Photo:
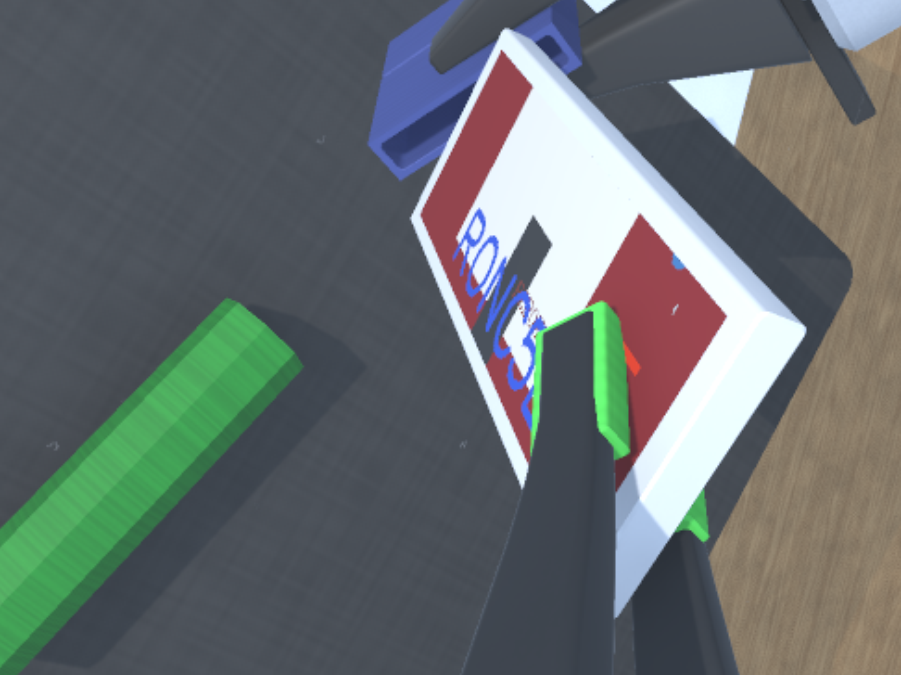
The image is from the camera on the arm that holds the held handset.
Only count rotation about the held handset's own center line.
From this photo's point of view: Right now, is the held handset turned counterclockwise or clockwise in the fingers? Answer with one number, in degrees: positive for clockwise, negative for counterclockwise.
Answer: -26
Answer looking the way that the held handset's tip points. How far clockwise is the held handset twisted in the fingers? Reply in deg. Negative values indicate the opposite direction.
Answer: -26
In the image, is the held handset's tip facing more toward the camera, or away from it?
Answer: Away
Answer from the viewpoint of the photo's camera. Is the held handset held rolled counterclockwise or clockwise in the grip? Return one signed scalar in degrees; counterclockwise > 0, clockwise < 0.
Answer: +26
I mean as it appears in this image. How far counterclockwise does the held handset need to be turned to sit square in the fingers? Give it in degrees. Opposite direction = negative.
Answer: -26
